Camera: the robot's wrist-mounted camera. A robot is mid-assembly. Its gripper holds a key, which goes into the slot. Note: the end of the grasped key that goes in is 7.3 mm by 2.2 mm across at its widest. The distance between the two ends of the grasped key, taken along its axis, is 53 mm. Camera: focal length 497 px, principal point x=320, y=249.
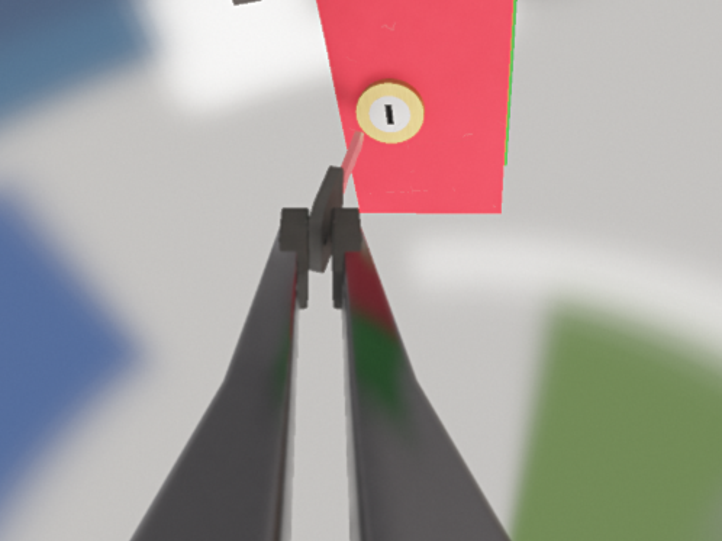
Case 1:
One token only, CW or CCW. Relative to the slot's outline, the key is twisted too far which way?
CW
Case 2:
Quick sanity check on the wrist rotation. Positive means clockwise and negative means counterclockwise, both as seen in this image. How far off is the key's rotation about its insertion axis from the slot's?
12°
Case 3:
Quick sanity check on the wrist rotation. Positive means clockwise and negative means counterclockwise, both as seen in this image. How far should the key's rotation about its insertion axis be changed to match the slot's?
-12°
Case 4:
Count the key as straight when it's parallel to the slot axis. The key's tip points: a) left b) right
b
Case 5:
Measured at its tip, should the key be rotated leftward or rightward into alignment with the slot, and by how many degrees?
Leftward, 2°
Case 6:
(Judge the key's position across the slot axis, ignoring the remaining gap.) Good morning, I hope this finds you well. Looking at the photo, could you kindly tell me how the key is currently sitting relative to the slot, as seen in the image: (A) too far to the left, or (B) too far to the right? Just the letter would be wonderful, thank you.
A
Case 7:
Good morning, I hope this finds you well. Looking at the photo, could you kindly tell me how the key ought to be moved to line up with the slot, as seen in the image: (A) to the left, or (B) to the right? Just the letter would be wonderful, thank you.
B
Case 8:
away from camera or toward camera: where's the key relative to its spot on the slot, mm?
away from camera, 6 mm
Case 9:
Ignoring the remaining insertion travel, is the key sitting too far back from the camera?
Yes.
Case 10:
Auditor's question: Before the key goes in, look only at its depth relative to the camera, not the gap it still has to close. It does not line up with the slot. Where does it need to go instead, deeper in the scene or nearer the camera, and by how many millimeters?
Nearer the camera, 6 mm
